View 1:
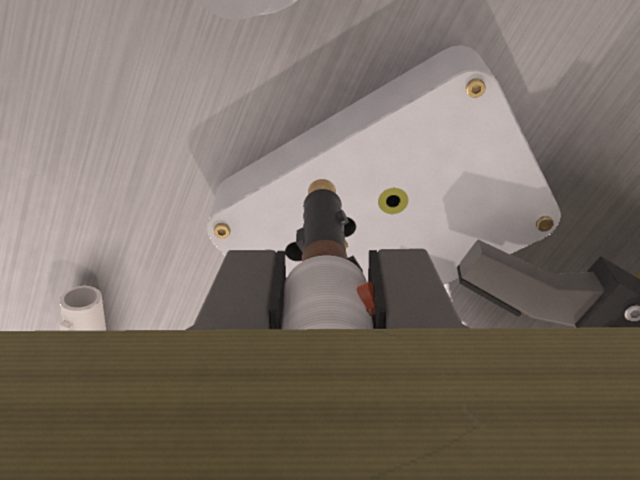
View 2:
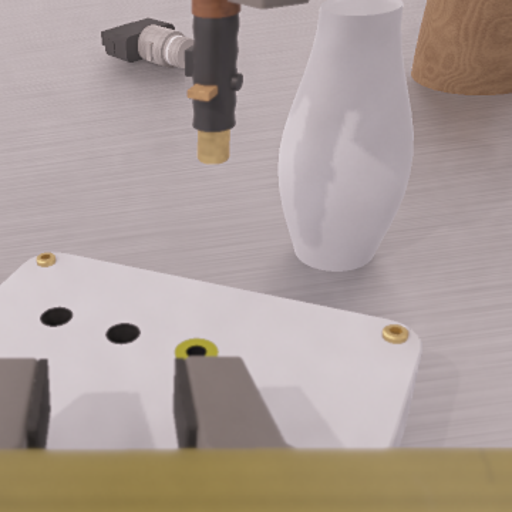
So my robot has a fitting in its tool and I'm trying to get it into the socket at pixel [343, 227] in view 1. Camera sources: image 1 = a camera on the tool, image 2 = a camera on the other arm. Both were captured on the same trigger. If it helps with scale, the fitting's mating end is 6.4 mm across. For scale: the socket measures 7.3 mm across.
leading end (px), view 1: (321, 190)
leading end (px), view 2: (213, 157)

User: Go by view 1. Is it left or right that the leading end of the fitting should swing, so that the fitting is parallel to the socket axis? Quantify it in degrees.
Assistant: 1° right

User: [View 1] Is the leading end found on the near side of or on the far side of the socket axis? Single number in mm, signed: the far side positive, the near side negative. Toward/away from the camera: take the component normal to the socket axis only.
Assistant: -28.0
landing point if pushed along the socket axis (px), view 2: (214, 274)

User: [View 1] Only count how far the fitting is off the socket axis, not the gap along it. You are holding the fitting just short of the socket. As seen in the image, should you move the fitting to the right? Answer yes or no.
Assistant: Yes
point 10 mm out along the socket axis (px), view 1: (344, 246)
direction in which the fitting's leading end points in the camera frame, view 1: [-0.02, -0.54, 0.84]
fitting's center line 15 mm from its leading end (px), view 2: (214, 83)
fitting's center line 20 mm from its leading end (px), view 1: (323, 237)

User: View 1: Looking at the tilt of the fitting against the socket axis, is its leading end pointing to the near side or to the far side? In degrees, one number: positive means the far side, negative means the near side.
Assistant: 1
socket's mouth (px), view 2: (123, 333)
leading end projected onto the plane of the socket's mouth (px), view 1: (321, 139)
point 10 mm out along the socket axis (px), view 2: (118, 293)

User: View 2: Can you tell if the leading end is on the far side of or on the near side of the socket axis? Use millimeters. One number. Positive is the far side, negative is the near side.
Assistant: 19.9
